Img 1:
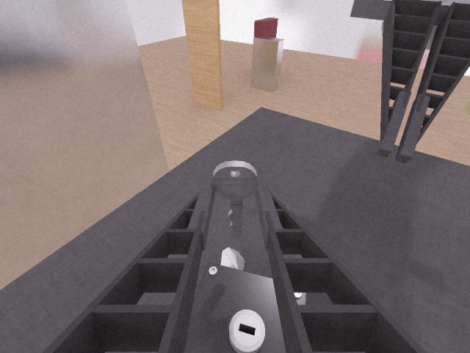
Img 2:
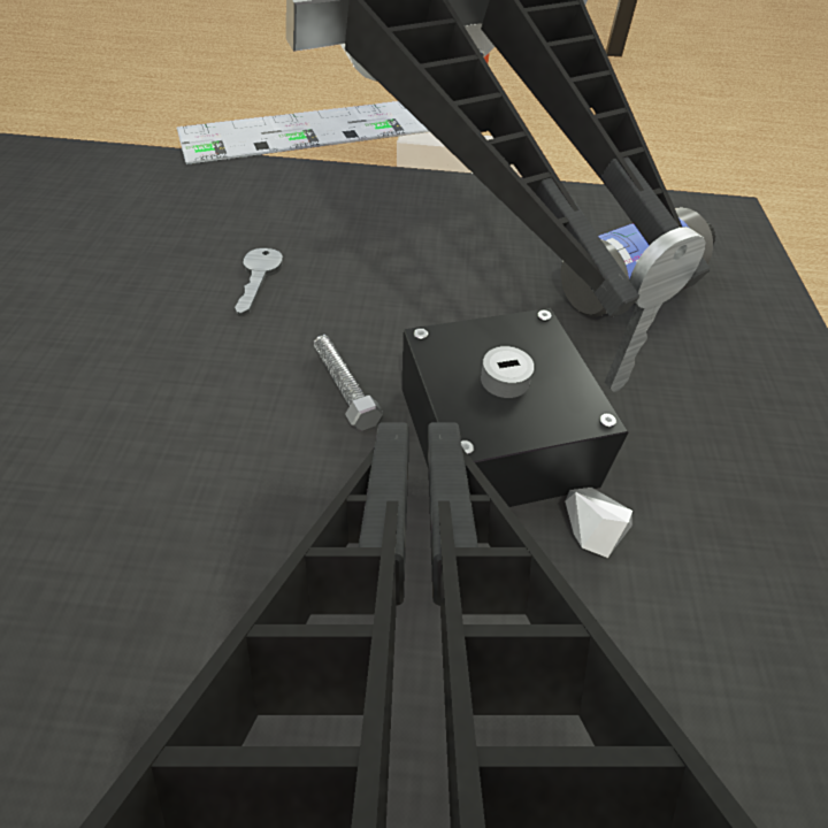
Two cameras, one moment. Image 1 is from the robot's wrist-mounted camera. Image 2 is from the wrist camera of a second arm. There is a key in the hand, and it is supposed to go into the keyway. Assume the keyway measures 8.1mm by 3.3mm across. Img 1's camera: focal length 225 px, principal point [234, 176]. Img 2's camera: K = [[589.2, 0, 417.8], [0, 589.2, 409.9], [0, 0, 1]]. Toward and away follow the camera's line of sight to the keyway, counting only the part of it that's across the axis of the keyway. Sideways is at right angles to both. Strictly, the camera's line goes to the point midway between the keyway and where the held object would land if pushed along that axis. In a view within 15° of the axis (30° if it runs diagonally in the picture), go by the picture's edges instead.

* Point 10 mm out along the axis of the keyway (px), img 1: [247, 322]

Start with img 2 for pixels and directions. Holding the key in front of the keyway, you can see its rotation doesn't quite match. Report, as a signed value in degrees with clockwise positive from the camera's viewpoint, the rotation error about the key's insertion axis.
-15 degrees

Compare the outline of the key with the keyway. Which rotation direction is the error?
Counterclockwise
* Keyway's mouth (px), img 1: [247, 329]
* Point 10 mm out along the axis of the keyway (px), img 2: [513, 343]

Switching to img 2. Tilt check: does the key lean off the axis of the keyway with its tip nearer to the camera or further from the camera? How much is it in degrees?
0°
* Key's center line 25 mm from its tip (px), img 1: [235, 206]
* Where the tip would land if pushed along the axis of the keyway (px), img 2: [593, 434]
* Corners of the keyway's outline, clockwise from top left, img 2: [496, 362], [517, 359], [520, 365], [499, 369]
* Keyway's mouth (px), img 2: [508, 364]
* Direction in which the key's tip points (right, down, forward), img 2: [-0.04, 0.65, 0.76]
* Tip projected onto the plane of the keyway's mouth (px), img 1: [235, 256]
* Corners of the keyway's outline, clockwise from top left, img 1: [239, 323], [255, 328], [254, 335], [238, 330]
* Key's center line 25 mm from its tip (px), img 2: [642, 323]

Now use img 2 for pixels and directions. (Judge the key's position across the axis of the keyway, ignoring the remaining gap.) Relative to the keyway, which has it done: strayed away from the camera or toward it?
toward

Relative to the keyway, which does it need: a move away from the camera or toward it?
away
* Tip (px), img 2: [613, 388]
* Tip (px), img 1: [235, 236]

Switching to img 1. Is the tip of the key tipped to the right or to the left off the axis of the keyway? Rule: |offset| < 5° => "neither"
neither
